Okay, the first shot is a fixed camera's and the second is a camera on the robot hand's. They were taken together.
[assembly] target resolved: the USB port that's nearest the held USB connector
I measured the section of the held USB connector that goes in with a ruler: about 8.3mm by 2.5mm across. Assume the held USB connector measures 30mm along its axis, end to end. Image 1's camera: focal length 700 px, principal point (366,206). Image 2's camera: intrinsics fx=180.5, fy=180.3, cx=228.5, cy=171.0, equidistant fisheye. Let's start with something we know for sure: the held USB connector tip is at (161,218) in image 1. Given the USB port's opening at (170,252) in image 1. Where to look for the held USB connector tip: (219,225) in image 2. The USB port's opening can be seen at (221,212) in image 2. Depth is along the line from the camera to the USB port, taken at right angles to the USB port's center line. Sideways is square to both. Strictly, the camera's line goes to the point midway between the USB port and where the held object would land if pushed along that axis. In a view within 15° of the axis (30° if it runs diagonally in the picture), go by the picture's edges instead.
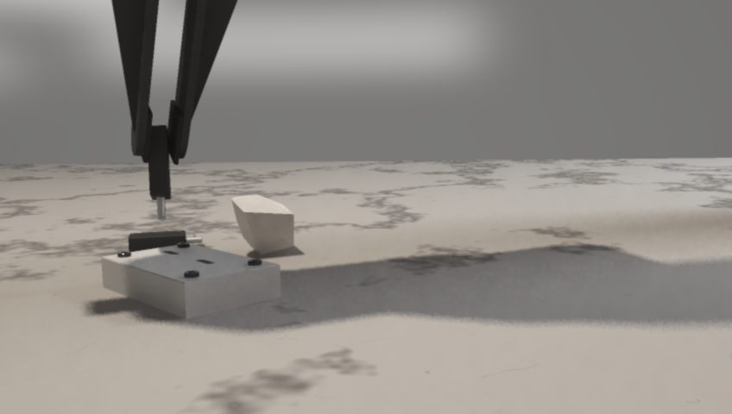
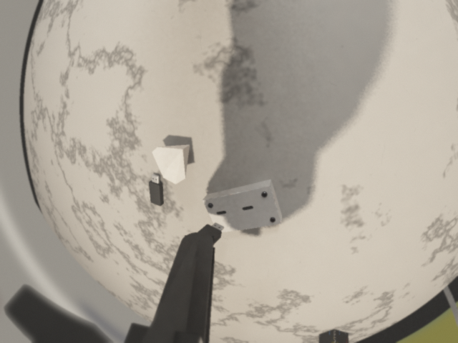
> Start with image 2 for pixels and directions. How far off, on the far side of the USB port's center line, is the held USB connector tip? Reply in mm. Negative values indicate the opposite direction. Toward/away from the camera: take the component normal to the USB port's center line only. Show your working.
Image 2: tip at (219,225), USB port at (221,212)
Image 1: tip at (161,218), USB port at (170,252)
Let g be the gap along the axis, d the offset away from image 2's camera, and s the offset to the right in image 2
s ≈ 3.4 mm
In image 2 it looks 8.7 mm out along the axis: 0.63 g + 0.77 d - 0.01 s = 8.7
In image 1 it looks 11.5 mm out along the axis: 0.98 g + 0.06 d - 0.18 s = 11.5
Solving: g = 12.3 mm, d = 1.3 mm
Answer: +1.3
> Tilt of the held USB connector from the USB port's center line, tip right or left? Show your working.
Tip at (219,225)
10 mm back along its center line: (211,232)
If it were straight, that would be at (214,233)
The difference has a component of 3.2 px left
At about 1.45 px/mm, that's 3.2 / 1.45 = 2.2 mm
Its back end leans asin(2.2 / 10) = 13° that way, so its tip points right
Answer: right
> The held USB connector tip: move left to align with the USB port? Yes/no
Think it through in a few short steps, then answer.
Tip at (219,225), USB port at (221,212)
Gap along the axis ≈ 12.3 mm
Pushed straight in, it lands at (224,216)
Its miss has a component of 4.4 px right
Scale that way ≈ 1.28 px/mm
Offset = 4.4 / 1.28 = 3.4 mm
Answer: yes
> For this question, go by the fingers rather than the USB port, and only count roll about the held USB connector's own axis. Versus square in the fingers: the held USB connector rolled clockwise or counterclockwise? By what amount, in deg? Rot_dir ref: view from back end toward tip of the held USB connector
clockwise, 12 deg
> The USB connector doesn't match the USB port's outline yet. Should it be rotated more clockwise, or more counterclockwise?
It should be rotated more counterclockwise.
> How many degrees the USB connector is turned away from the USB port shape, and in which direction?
30° clockwise
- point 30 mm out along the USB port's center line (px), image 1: (166,164)
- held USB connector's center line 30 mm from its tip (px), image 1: (157,130)
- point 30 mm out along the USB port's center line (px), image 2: (206,237)
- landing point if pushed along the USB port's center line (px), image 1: (163,254)
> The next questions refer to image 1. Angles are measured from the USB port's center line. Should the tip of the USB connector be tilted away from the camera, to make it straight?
Yes
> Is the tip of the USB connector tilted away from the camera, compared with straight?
No
